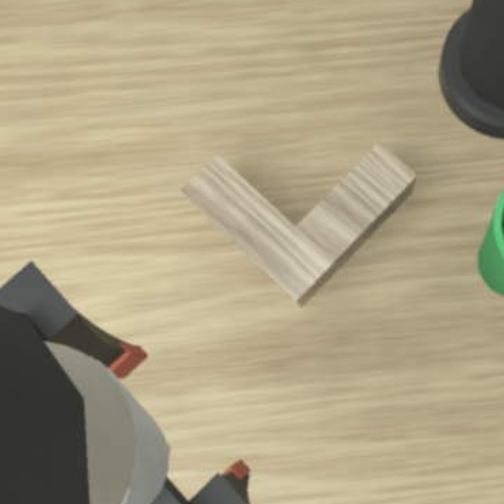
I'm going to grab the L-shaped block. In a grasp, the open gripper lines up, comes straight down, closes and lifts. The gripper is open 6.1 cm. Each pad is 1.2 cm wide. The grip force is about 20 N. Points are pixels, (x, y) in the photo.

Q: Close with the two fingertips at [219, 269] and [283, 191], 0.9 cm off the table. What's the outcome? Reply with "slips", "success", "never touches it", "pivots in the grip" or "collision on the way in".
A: success
